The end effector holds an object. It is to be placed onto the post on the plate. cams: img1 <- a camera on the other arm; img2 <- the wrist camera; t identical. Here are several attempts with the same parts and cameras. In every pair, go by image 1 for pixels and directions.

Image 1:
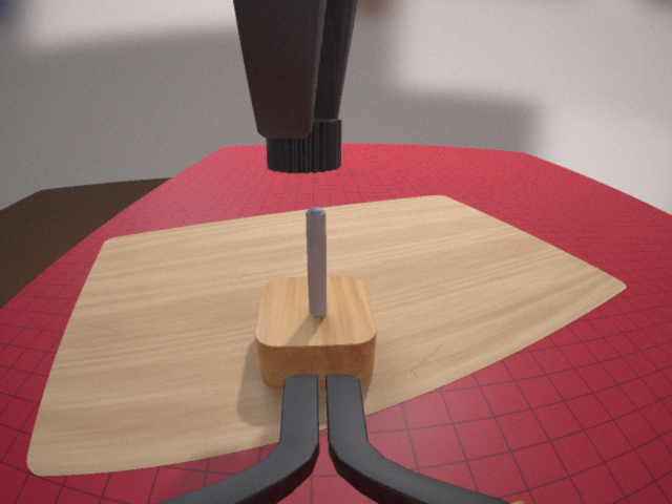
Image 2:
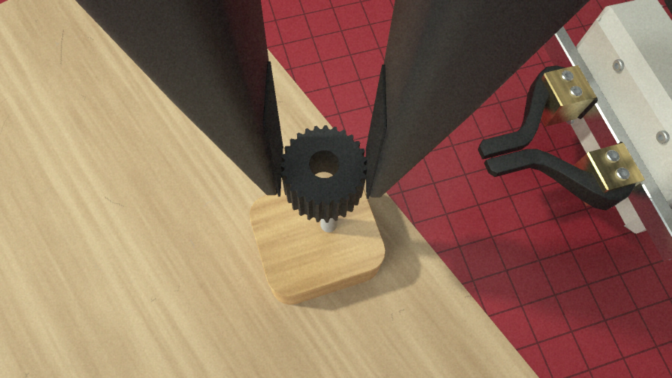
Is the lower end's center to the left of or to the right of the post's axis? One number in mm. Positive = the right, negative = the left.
-3.9

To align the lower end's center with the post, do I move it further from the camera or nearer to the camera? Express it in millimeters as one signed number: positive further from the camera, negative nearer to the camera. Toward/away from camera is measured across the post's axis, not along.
-4.1

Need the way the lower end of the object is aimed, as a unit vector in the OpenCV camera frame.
[-0.01, 0.92, 0.40]

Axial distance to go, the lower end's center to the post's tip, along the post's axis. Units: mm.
14.9 mm

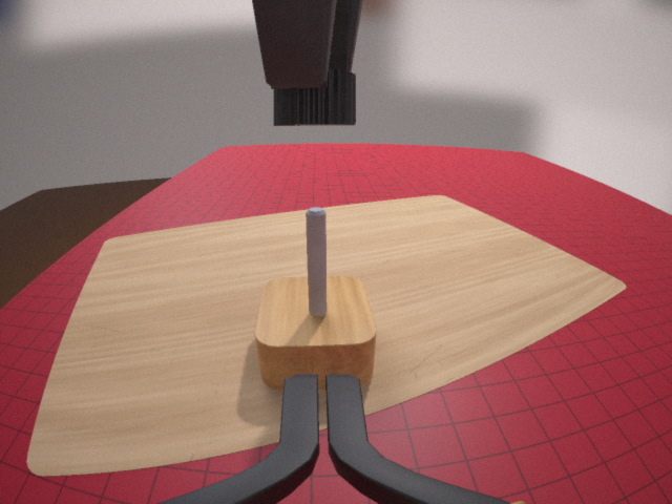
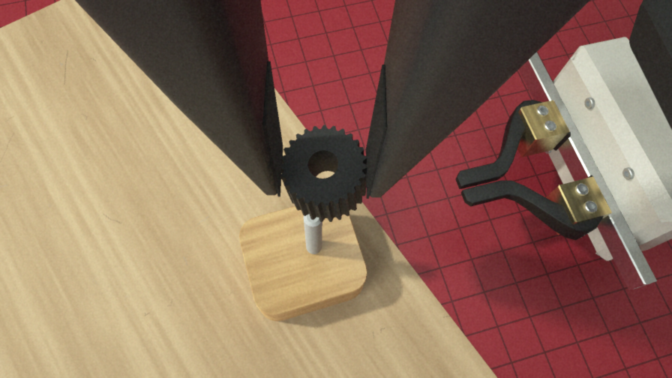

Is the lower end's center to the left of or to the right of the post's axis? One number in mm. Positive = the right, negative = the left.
-0.2

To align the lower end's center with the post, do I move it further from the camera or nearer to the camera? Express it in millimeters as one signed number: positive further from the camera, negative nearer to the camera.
5.2

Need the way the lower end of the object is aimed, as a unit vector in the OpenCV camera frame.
[-0.01, 0.95, 0.31]

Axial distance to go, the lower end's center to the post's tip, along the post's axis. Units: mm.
30.2 mm

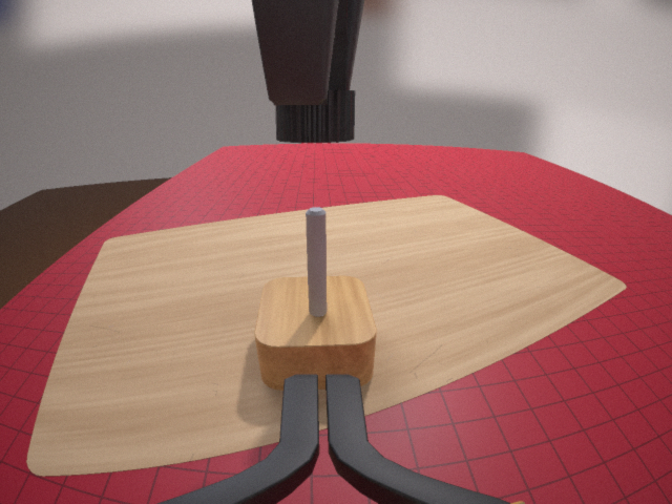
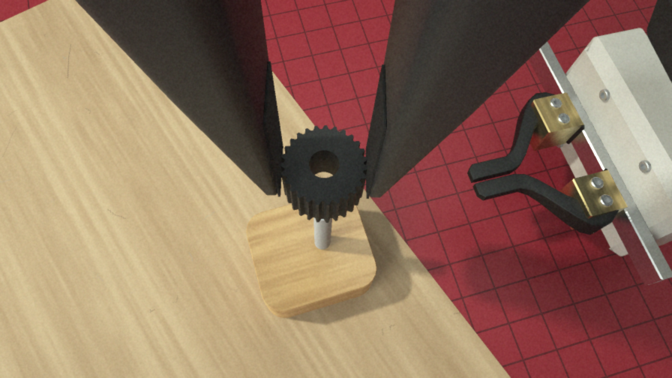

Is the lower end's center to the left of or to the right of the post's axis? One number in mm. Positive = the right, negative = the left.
0.0

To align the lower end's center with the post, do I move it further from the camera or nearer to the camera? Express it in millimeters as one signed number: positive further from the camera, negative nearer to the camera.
0.0

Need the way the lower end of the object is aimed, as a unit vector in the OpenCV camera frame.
[-0.01, 0.92, 0.40]

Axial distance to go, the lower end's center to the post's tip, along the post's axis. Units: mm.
25.2 mm

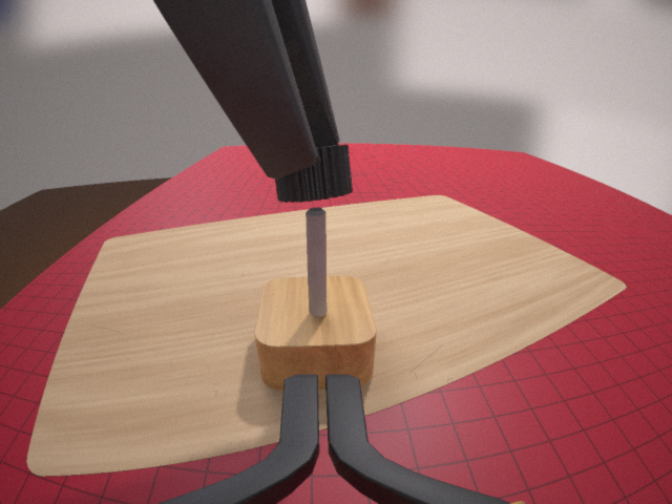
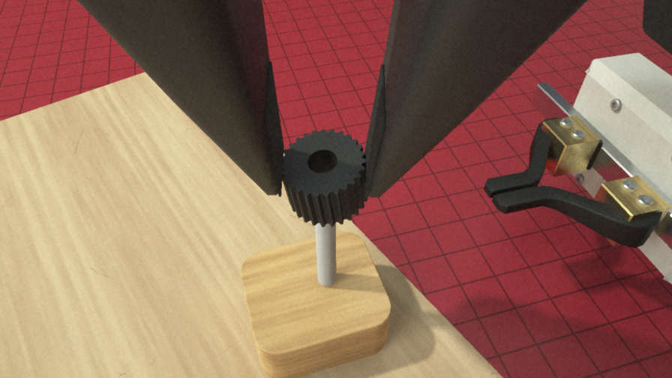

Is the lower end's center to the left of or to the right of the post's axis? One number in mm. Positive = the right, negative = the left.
-0.2

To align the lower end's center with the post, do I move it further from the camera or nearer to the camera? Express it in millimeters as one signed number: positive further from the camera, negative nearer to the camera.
1.3

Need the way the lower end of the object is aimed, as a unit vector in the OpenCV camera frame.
[0.10, 0.96, 0.28]

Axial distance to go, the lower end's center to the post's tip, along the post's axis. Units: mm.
5.6 mm
